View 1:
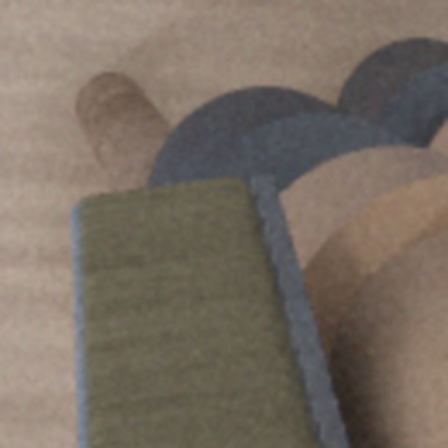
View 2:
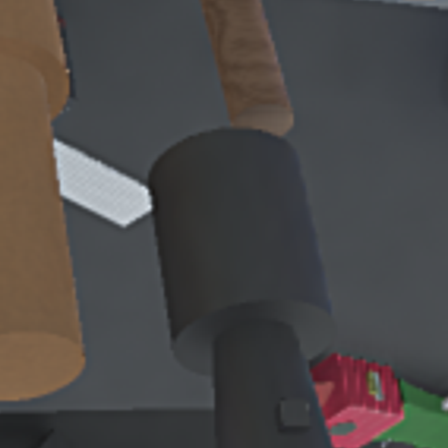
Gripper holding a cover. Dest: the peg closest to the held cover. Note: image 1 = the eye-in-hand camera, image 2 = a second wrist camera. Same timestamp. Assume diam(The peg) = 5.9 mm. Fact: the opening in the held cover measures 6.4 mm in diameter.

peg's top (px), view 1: [179, 215]
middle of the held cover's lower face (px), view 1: [263, 206]
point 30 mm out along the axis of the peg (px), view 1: [243, 316]
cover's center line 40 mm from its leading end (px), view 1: [407, 322]
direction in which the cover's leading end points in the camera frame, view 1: [-0.11, -0.21, 0.97]
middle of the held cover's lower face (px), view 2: [223, 171]
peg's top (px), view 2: [262, 123]
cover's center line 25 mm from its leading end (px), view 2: [267, 411]
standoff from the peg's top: 4.9 mm
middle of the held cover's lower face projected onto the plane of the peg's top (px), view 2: [214, 132]
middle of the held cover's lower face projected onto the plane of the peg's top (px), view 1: [252, 193]
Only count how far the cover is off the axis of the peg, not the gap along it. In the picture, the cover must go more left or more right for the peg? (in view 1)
More left
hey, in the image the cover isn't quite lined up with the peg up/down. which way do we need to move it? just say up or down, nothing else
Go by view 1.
down
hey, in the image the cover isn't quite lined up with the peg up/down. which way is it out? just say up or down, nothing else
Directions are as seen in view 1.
up
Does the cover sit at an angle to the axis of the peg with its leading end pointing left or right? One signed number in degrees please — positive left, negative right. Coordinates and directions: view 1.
1
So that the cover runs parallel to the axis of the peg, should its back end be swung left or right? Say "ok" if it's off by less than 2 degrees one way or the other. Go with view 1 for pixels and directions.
ok
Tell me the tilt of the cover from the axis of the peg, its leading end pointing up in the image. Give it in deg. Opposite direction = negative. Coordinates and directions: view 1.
-2
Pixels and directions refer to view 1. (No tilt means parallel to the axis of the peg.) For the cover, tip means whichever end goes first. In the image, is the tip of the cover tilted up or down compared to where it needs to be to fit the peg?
down
